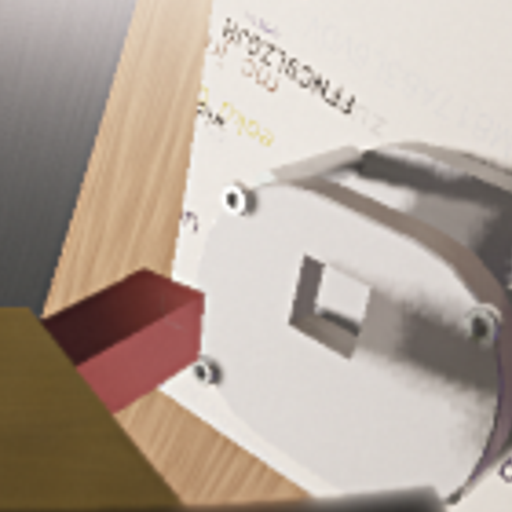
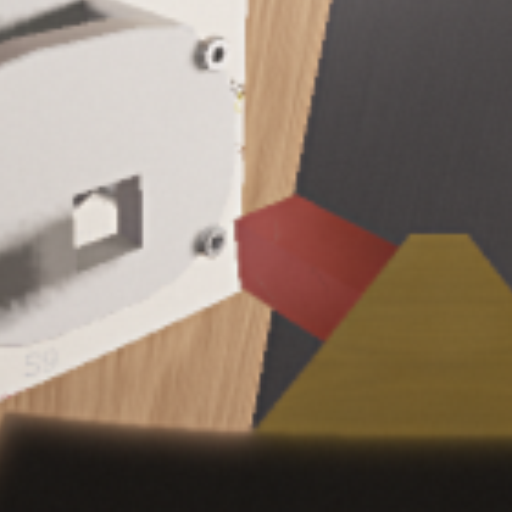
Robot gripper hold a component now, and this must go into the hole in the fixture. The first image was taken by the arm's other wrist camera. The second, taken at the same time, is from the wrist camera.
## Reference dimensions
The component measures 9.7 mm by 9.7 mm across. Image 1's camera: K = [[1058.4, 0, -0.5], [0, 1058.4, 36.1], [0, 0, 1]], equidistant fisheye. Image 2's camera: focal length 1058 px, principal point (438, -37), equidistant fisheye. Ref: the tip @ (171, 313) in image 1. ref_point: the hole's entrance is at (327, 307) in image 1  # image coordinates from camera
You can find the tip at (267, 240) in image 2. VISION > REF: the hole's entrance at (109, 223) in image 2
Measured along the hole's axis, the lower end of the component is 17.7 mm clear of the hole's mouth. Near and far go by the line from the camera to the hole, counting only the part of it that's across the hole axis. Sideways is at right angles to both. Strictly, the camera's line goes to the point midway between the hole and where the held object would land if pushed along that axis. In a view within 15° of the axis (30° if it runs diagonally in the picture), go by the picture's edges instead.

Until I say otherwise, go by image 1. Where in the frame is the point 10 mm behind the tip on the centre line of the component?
(119, 344)
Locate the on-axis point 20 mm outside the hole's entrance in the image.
(224, 356)
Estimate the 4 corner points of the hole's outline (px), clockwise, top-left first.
(303, 253), (370, 288), (351, 361), (287, 324)
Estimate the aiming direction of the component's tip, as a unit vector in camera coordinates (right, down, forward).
[0.72, -0.18, 0.67]
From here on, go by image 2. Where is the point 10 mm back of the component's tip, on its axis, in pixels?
(319, 270)
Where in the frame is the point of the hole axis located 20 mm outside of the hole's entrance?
(214, 282)
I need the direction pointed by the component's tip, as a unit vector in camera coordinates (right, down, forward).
[-0.72, -0.18, 0.67]
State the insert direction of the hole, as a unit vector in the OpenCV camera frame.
[-0.81, -0.19, 0.56]
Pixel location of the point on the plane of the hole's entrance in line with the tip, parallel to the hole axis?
(174, 194)
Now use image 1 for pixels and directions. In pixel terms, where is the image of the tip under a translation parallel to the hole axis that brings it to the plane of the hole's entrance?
(263, 277)
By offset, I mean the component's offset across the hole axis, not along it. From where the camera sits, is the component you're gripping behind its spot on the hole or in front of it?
Behind
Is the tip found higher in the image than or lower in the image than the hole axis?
higher
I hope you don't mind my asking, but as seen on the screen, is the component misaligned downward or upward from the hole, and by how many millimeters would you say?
Upward, 7 mm
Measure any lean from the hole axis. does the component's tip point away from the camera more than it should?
yes
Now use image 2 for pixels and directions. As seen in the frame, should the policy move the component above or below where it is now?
Below
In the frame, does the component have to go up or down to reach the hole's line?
It has to go down in the frame.
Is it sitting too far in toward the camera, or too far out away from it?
Too far out away from it
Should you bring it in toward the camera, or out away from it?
In toward the camera
